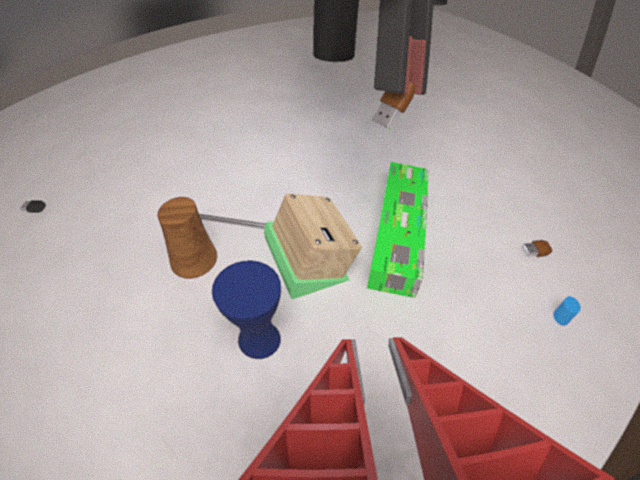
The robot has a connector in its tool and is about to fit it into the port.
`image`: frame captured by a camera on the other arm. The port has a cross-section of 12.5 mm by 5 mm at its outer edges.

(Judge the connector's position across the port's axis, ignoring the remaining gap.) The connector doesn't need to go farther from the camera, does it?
Yes, it does.
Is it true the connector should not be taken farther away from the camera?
No
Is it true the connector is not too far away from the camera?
Yes
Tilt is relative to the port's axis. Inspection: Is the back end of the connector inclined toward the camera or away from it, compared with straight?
The back end is inclined 20° away from the camera.
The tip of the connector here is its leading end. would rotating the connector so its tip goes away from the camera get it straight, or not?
yes
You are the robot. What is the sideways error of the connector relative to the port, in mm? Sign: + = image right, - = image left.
-2.7 mm
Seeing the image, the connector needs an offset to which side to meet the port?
The right
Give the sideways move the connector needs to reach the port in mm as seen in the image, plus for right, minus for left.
+2.7 mm
